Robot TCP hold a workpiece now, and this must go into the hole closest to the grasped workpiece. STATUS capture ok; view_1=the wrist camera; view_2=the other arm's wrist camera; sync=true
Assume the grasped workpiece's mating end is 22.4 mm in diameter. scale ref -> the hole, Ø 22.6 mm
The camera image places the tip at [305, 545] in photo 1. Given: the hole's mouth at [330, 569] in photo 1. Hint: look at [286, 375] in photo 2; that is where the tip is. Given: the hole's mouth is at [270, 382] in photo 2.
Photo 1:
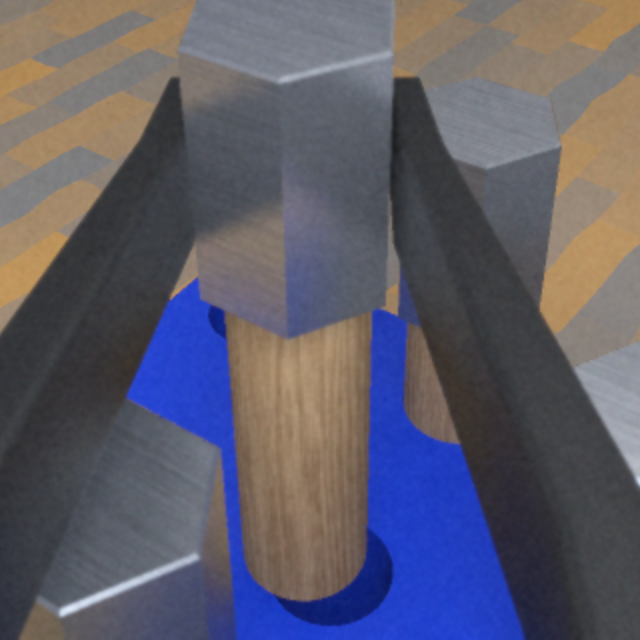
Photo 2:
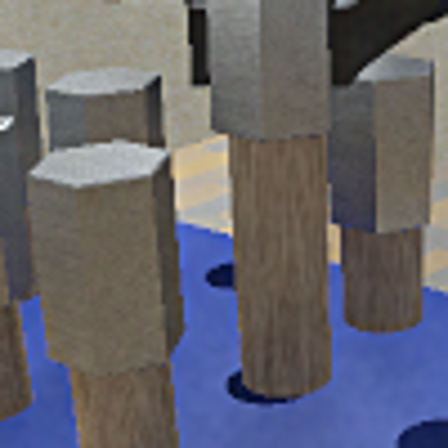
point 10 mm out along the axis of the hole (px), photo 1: [330, 533]
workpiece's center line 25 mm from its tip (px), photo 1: [302, 451]
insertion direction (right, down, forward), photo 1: [0.00, 0.83, 0.56]
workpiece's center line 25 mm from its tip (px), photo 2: [282, 282]
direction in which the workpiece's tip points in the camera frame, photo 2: [-0.03, 0.89, 0.45]
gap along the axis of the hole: 3.4 mm
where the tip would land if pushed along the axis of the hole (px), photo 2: [287, 387]
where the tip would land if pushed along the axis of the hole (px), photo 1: [305, 557]
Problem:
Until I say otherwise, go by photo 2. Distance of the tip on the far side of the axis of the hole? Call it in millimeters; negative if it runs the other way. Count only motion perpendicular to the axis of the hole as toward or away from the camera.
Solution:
-3.1
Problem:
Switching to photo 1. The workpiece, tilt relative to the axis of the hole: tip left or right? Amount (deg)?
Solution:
0°
